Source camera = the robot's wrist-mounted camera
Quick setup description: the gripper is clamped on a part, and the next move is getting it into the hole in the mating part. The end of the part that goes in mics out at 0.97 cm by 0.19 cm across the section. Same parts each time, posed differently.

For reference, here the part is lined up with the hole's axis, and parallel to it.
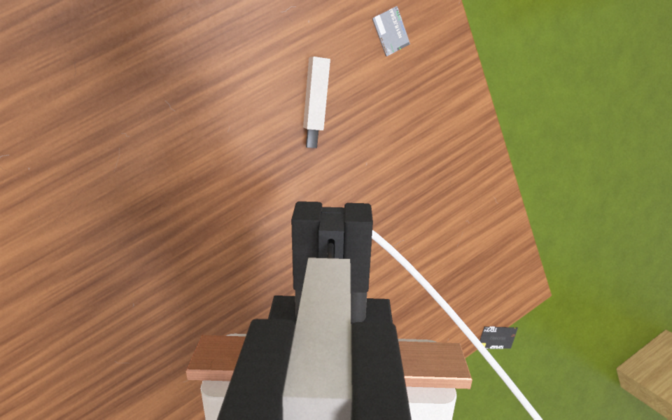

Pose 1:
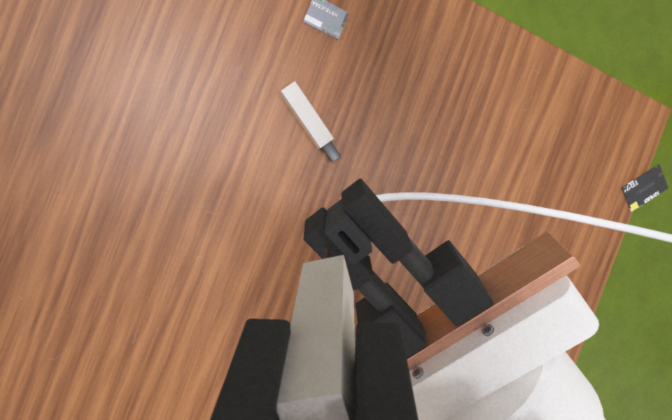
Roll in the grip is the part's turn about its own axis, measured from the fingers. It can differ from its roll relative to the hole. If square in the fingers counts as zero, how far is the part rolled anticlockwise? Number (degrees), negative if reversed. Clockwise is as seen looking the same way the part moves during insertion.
15
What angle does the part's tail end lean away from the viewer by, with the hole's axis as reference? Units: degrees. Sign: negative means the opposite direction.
0
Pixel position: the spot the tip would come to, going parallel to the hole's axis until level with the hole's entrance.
[331, 247]
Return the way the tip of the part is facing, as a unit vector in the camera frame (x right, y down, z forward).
[0.01, -0.36, 0.93]
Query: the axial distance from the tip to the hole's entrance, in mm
6.0 mm

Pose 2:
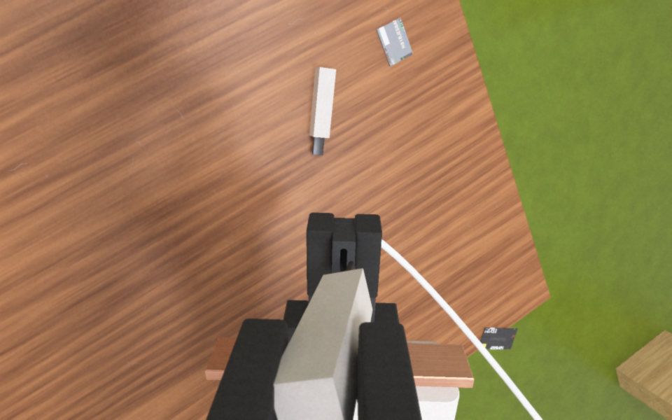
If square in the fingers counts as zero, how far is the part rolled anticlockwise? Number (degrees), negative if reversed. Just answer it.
15
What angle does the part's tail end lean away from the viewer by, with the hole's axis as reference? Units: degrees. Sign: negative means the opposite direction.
-8
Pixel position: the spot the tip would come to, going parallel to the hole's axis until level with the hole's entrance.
[353, 257]
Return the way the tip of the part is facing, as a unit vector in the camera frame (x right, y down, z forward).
[0.15, -0.24, 0.96]
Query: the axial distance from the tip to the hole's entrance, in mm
12.5 mm

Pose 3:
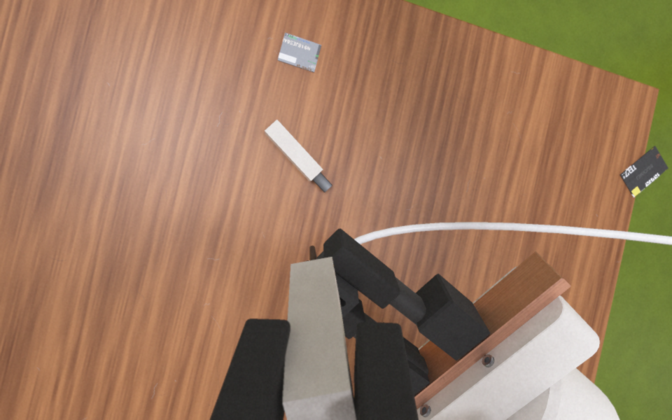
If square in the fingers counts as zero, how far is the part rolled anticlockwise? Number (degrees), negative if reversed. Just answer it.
10
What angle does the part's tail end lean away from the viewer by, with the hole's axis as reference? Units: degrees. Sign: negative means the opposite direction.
0
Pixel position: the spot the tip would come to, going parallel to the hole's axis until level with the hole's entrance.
[314, 257]
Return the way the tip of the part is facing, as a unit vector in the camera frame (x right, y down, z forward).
[-0.08, -0.35, 0.93]
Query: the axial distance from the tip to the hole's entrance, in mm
0.3 mm

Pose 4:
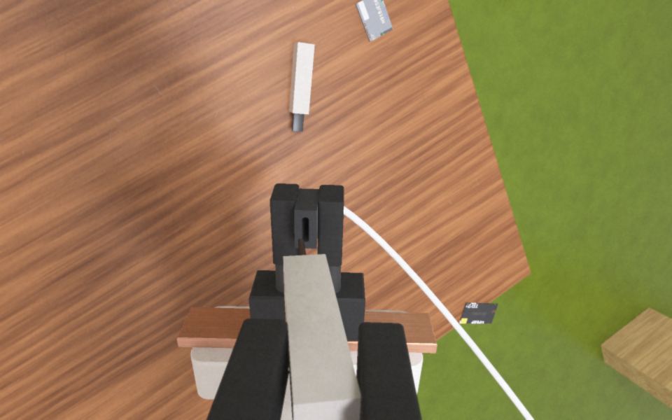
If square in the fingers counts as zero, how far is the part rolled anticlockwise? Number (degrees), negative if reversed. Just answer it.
0
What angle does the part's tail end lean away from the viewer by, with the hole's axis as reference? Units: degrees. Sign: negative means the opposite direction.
-2
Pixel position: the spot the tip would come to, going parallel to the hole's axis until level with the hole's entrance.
[305, 225]
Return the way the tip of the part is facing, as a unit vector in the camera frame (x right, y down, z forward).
[-0.16, -0.40, 0.90]
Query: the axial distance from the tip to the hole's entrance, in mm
20.2 mm
